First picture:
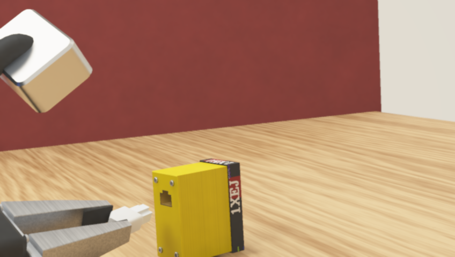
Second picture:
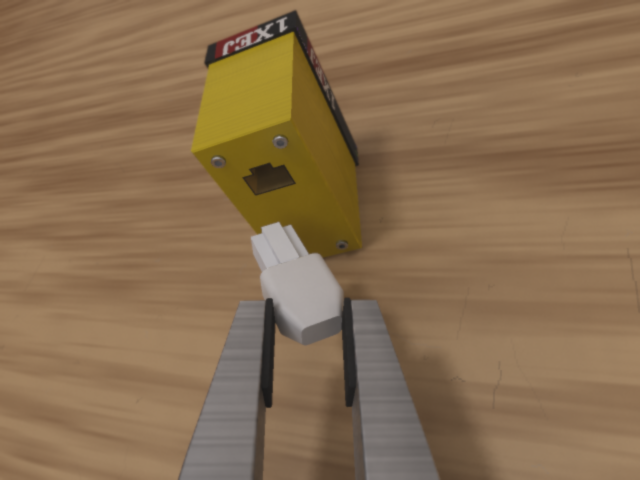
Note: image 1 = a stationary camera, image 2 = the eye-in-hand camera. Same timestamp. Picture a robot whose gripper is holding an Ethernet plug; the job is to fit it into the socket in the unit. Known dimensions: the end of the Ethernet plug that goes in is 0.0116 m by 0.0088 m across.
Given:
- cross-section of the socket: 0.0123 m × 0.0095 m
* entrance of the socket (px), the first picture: [165, 199]
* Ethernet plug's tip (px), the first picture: [144, 212]
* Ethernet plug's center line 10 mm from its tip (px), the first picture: [135, 216]
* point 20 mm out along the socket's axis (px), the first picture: [140, 205]
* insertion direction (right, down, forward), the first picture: [0.78, -0.12, 0.62]
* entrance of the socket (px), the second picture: [269, 180]
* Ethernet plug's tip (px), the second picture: [271, 239]
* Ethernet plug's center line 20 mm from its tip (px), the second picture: [298, 288]
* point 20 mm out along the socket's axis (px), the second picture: [265, 234]
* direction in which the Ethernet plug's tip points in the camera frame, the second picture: [-0.40, -0.61, 0.69]
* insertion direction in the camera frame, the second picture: [-0.01, -0.78, 0.62]
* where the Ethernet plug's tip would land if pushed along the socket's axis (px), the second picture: [274, 194]
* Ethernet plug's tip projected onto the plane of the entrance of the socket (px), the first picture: [165, 208]
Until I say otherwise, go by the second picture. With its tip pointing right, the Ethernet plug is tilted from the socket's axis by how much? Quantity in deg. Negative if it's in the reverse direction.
-22
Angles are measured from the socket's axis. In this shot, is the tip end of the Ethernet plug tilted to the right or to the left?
It's tilted to the left.
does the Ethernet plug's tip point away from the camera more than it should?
yes
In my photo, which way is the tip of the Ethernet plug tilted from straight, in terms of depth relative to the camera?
Away from the camera
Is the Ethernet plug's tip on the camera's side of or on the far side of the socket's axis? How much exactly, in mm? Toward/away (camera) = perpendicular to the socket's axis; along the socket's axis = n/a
6 mm to the far side
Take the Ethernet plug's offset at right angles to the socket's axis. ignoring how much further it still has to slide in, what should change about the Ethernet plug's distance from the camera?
make it closer
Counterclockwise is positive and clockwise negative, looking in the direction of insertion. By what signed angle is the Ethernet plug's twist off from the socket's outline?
-22°
